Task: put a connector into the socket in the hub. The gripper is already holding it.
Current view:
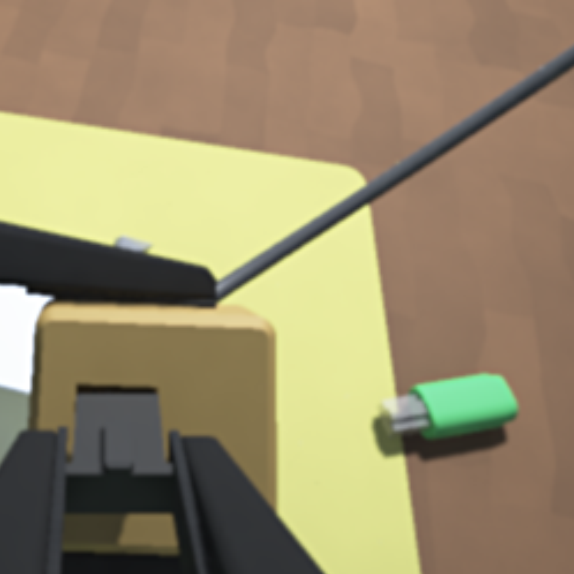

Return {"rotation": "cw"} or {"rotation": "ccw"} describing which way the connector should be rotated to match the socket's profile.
{"rotation": "cw"}
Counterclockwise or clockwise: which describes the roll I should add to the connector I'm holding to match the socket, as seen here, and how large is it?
Clockwise, 3°.
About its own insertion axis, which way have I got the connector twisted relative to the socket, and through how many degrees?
Counterclockwise, through 3 degrees.
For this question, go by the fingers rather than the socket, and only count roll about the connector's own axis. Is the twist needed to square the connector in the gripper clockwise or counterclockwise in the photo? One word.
clockwise
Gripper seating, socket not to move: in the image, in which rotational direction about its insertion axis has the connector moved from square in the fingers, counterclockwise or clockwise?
Counterclockwise
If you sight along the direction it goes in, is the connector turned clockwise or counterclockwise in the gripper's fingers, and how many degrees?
Counterclockwise, 3 degrees
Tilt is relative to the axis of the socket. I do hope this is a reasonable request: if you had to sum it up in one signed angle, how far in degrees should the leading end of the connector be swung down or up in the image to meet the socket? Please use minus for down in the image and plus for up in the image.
-20°
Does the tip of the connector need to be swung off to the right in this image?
No.
